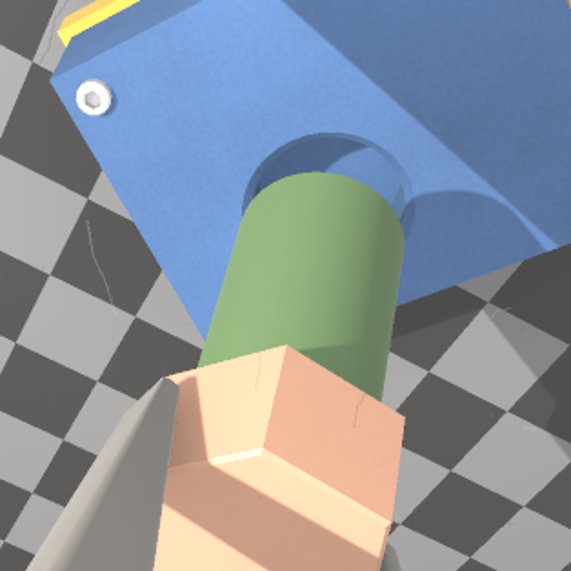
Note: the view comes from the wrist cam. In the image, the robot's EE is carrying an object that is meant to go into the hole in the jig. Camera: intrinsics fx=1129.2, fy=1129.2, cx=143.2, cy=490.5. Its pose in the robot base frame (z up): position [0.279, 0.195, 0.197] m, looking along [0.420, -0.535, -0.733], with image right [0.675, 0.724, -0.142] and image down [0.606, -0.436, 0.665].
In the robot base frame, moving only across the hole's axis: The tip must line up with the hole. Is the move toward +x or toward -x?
+x
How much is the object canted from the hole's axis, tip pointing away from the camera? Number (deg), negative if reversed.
-8
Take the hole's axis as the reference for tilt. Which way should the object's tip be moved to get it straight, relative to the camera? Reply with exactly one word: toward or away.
away
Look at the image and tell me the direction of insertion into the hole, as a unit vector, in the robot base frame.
[0.00, 0.00, -1.00]
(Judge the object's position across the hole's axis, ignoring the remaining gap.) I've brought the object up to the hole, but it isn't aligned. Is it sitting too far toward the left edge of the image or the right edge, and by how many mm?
The left edge, 1 mm
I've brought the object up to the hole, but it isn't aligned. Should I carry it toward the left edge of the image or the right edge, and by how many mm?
The right edge, 1 mm
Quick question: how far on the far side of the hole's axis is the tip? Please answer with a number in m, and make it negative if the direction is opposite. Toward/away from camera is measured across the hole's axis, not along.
-0.011
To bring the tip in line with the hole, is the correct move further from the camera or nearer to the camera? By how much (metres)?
further, 0.011 m
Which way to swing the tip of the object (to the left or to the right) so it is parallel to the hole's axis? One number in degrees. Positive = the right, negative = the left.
-6
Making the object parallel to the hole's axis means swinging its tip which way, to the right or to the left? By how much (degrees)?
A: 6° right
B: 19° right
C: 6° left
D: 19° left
C
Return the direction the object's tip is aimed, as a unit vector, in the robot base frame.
[-0.04, 0.17, -0.99]
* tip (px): (320, 243)
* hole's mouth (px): (327, 213)
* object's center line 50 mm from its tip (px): (263, 499)
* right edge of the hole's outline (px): (404, 214)
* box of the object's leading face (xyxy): [239, 172, 404, 306]
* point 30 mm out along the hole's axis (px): (323, 308)
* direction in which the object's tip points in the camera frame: [0.23, -0.75, 0.62]
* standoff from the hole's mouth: 0.029 m
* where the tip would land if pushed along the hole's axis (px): (325, 154)
